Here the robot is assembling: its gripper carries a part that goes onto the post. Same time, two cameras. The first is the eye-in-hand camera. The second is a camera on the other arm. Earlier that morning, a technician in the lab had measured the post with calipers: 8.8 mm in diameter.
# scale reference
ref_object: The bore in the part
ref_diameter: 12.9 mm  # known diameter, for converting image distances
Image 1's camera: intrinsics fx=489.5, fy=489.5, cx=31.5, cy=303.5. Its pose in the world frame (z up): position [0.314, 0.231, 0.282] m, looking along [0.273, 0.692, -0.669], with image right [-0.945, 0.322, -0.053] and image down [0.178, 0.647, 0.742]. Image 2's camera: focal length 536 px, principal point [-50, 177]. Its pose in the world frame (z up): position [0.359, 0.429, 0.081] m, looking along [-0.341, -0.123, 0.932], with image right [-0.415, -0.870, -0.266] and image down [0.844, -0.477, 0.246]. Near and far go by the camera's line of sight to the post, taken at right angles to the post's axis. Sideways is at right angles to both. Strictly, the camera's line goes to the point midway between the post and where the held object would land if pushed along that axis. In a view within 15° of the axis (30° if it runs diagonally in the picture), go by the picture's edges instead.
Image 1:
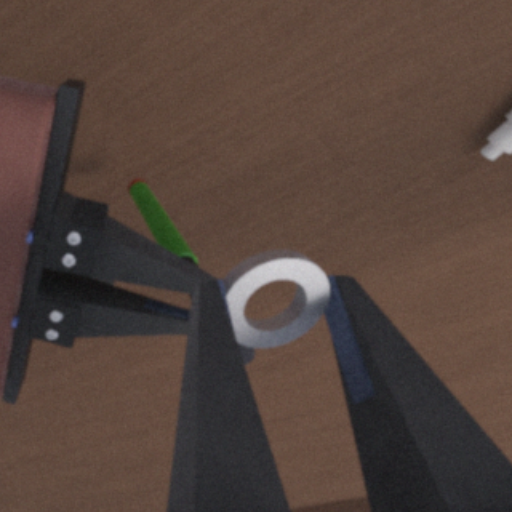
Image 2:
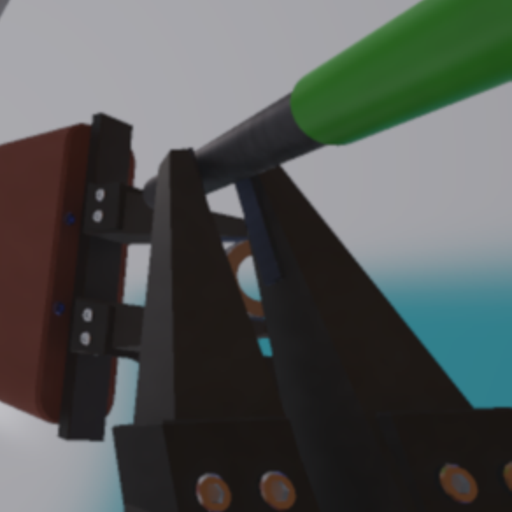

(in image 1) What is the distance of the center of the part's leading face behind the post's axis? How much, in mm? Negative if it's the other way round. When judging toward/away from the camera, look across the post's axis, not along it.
-39.4
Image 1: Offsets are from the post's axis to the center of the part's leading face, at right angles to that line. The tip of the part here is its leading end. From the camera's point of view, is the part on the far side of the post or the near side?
The near side
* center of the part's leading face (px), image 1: [265, 294]
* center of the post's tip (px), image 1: [240, 356]
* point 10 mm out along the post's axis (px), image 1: [253, 377]
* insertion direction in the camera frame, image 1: [-0.02, -0.53, 0.85]
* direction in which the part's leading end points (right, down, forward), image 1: [-0.02, -0.53, 0.85]
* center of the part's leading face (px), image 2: [260, 277]
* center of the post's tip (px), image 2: [160, 193]
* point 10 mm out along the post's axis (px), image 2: [146, 200]
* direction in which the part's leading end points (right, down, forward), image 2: [-0.02, -0.22, -0.98]
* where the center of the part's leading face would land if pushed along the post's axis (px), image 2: [326, 273]
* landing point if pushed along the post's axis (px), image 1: [220, 240]
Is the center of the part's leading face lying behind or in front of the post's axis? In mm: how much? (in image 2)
behind, 32.0 mm
